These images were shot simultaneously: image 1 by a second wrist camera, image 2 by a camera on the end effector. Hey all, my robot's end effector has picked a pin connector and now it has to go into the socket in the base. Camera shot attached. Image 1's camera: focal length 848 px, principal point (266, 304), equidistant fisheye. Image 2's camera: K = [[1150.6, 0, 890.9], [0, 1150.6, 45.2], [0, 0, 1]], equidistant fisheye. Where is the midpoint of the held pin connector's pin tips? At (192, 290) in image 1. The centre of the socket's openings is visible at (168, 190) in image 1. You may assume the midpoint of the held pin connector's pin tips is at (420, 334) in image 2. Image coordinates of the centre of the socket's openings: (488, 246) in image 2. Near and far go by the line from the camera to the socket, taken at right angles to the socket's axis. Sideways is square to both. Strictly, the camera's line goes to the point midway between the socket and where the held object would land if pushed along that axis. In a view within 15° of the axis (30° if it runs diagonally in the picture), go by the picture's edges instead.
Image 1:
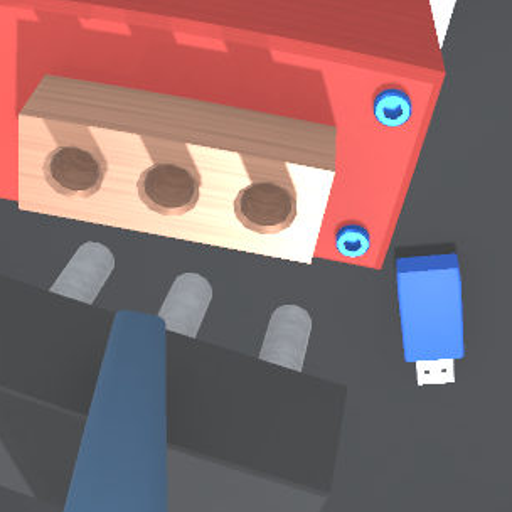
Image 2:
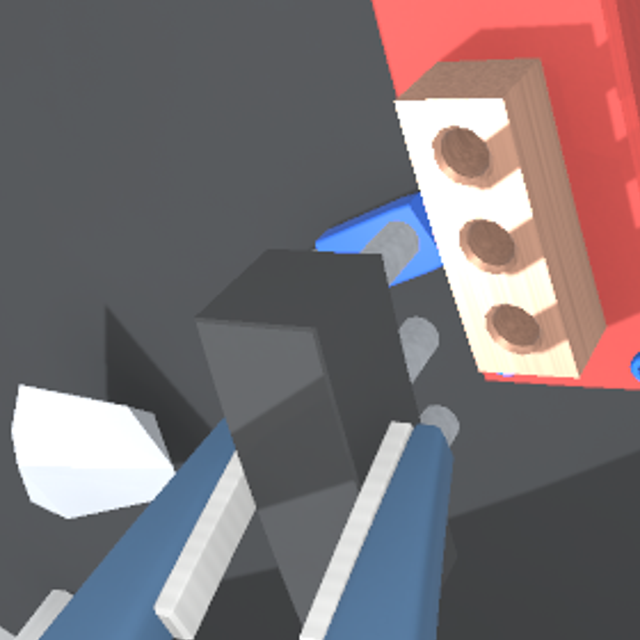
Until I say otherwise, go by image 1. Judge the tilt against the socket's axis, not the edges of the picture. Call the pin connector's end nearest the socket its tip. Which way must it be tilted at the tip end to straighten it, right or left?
left
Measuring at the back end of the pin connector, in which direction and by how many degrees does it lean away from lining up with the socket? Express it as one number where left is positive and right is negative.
+7°
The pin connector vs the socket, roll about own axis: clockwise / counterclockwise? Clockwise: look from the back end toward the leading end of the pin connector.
Clockwise
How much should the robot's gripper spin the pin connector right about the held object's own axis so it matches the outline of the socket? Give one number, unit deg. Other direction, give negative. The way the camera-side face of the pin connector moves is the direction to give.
-4
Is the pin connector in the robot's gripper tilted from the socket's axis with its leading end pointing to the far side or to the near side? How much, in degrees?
Far side, 6°
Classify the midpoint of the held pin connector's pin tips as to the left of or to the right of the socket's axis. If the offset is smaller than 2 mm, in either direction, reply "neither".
Right
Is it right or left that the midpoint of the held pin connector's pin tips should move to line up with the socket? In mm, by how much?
Left, 5.9 mm
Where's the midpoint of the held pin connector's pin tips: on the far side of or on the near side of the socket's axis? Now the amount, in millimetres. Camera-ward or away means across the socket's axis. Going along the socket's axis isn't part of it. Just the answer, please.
Far side, 5.2 mm
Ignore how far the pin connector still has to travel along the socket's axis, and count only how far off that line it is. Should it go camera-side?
Yes.
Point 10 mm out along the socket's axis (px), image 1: (152, 239)
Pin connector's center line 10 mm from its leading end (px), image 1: (169, 340)
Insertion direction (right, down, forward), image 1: [0.09, -0.66, 0.75]
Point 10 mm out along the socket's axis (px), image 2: (452, 295)
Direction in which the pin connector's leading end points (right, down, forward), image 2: [0.02, -0.28, 0.96]
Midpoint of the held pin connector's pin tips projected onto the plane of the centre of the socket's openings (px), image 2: (458, 283)
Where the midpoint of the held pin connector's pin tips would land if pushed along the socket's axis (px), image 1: (205, 235)
